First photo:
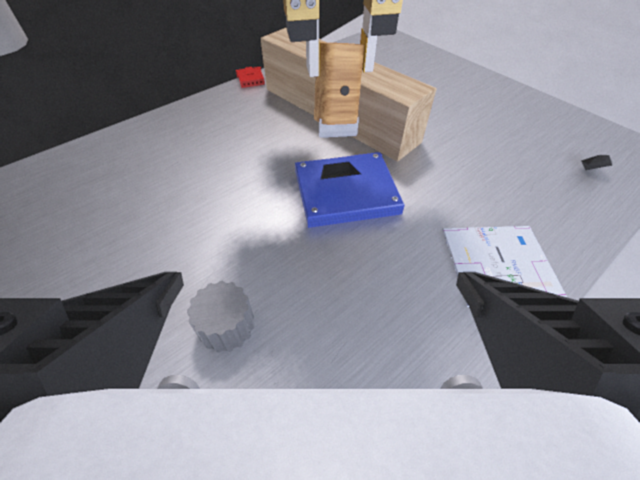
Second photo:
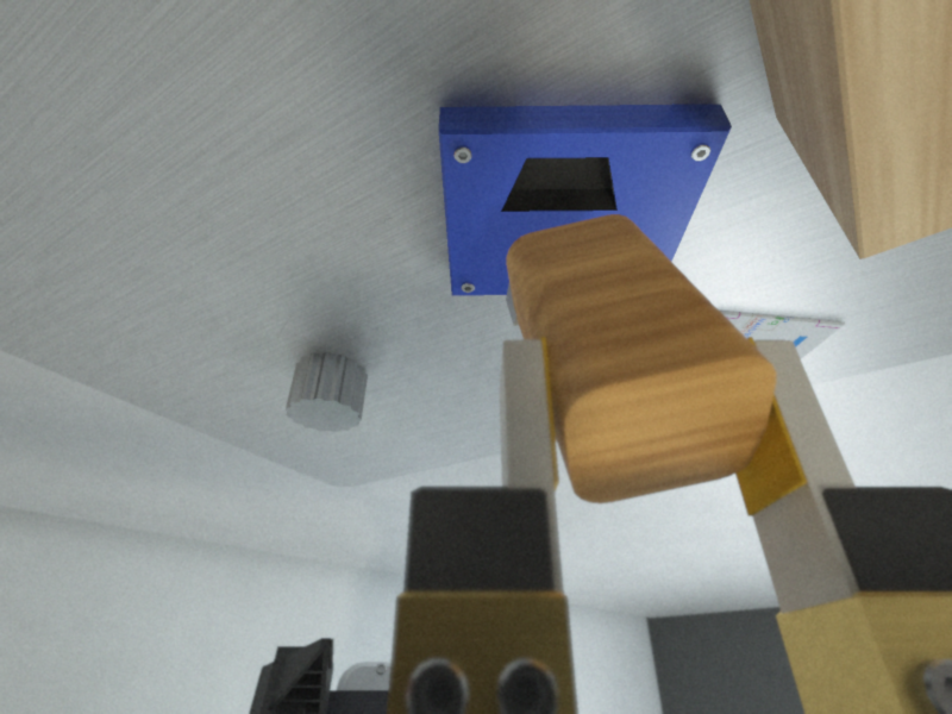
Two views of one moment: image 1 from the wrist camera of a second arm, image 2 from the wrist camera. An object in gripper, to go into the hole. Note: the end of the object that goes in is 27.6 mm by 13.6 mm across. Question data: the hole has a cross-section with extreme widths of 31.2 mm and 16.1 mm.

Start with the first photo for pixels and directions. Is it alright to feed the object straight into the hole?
No. Swing the object's tail end 21° towards the camera, pivoting on its leading end. Roll it 9° clockwise, as seen from its tail end. Move the object 4 mm right and 3 mm towards the camera. Then guide it straight in.
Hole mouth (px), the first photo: [338, 169]
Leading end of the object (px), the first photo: [334, 134]
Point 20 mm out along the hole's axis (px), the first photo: [339, 147]
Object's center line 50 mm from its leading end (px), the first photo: [339, 51]
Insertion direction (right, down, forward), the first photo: [0.00, 0.62, 0.78]
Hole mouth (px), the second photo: [563, 185]
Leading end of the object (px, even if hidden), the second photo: [562, 256]
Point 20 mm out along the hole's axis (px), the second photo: [571, 241]
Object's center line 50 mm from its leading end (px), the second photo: [654, 414]
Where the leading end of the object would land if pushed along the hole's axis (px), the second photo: [551, 172]
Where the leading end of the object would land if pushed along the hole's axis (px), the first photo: [333, 167]

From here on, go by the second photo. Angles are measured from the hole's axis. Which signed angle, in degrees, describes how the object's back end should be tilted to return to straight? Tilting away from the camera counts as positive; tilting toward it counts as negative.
+18°

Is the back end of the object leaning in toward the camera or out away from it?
toward
